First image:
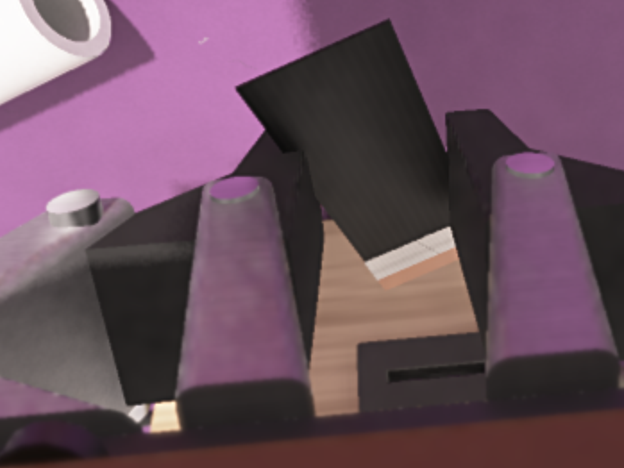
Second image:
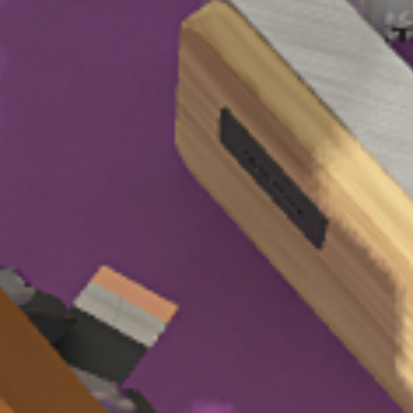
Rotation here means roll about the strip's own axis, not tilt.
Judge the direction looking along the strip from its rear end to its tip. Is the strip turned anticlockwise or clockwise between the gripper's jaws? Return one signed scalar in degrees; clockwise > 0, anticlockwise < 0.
-11
